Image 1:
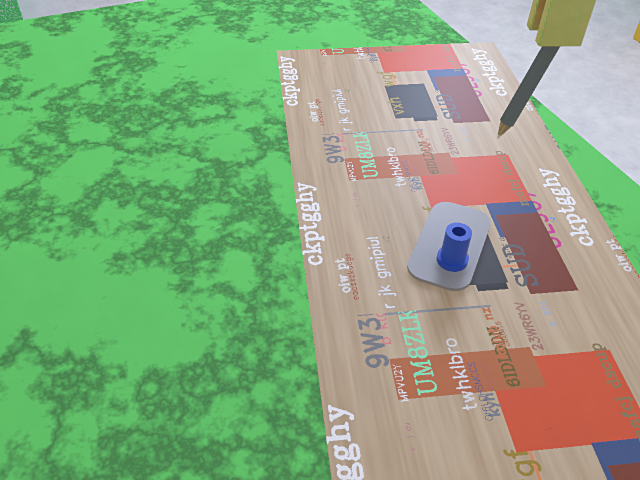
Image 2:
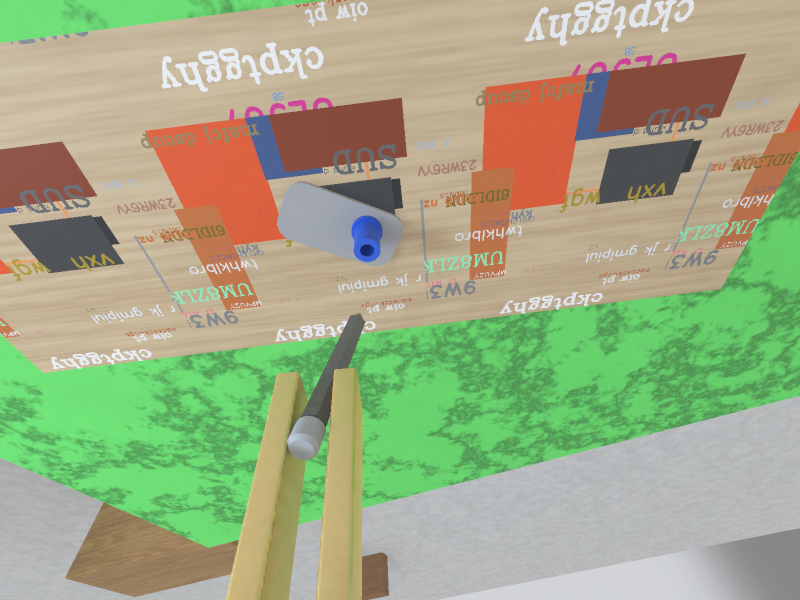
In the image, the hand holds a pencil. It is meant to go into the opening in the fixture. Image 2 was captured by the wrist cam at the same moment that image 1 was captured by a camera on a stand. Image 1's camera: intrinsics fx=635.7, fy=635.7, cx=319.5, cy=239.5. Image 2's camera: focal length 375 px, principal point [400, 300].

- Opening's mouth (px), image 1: [459, 231]
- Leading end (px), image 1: [497, 138]
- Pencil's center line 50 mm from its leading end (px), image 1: [545, 56]
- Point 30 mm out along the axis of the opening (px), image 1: [467, 195]
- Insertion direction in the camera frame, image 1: [-0.02, 0.71, 0.71]
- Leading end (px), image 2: [360, 313]
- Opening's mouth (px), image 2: [367, 250]
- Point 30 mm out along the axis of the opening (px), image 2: [367, 279]
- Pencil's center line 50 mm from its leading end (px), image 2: [335, 371]
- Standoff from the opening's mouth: 70.1 mm
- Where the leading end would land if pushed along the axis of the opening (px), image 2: [361, 236]
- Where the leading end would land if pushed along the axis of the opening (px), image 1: [473, 228]
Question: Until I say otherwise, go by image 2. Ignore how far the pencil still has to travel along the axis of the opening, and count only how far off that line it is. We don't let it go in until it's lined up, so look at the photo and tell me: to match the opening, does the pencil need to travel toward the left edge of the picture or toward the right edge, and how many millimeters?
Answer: Toward the right edge, 3.7 mm
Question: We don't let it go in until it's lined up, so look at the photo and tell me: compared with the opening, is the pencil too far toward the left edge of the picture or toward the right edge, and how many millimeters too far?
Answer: Toward the left edge, 3.7 mm
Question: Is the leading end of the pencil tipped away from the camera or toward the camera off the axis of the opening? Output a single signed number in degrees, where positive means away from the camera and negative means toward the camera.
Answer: +18
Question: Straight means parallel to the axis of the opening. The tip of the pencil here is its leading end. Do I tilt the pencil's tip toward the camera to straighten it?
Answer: Yes.
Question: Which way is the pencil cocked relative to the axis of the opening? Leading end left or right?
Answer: Right
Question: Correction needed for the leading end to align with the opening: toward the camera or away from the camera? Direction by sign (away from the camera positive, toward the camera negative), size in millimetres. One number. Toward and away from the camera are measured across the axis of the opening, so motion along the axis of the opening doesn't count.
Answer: +9.9
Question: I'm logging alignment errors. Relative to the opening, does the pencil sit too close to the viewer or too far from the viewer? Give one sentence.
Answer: It sits too close to the viewer.
